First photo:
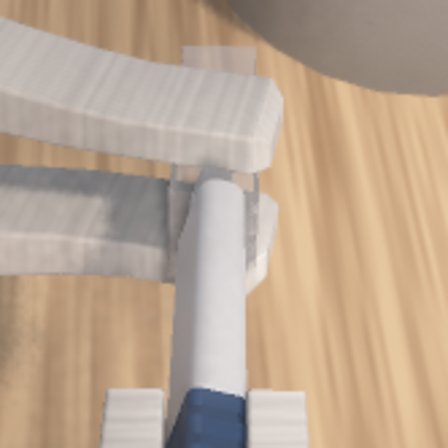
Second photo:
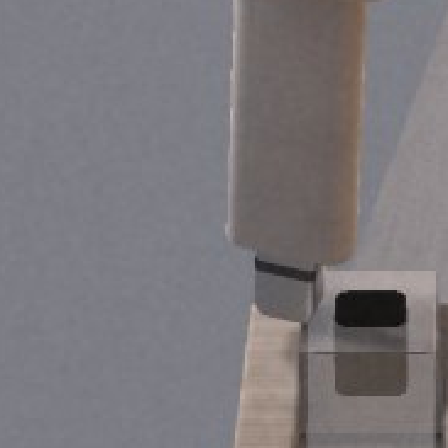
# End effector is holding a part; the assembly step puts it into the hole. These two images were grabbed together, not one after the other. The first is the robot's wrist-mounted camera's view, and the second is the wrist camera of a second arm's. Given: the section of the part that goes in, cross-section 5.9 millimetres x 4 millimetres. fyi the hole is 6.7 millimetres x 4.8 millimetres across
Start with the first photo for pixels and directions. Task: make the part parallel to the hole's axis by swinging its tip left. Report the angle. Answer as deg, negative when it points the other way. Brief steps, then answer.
Tip at (211, 182)
30 mm back along its center line: (206, 390)
If it were straight, that would be at (203, 379)
The difference has a component of 2.9 px right
At about 10.41 px/mm, that's 2.9 / 10.41 = 0.3 mm
Its back end leans asin(0.3 / 30) = 1° that way, so its tip points left
Answer: -1
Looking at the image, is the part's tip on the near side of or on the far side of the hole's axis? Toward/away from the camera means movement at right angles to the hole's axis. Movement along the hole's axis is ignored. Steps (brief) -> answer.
The first photo: tip at (211, 182), hole at (212, 234)
The second photo: tip at (288, 308), hole at (371, 308)
Let g be the gap along the axis, d the offset away from the first photo's camera, and s the offset to the right in the first photo
s ≈ -0.4 mm
In the first photo it looks -5.8 mm out along the axis: 0.62 g + 0.78 d = -5.8
In the second photo it looks 0.0 mm out along the axis: 0.8 g - 0.01 d + 0.6 s = 0.0
Solving: g = 0.2 mm, d = -7.6 mm
Answer: near side
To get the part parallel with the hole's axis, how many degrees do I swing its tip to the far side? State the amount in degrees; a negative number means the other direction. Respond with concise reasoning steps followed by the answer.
Tip at (211, 182)
30 mm back along its center line: (206, 390)
If it were straight, that would be at (203, 379)
The difference has a component of 11.2 px to the far side
At about 8.36 px/mm, that's 11.2 / 8.36 = 1.3 mm
Its back end leans asin(1.3 / 30) = 2° that way, so its tip points to the near side
Answer: 2
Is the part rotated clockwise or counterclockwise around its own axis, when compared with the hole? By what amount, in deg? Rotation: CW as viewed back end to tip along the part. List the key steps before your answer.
Across its tip, its midline runs from (198, 179) to (224, 186)
Matched to the hole, that would run from (198, 182) to (225, 183)
So it's rolled about 15° clockwise
Answer: clockwise, 15°
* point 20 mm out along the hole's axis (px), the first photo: (207, 361)
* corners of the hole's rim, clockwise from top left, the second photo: (335, 291), (406, 291), (407, 327), (334, 327)
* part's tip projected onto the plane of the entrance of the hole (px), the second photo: (288, 310)
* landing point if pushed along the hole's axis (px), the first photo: (211, 181)
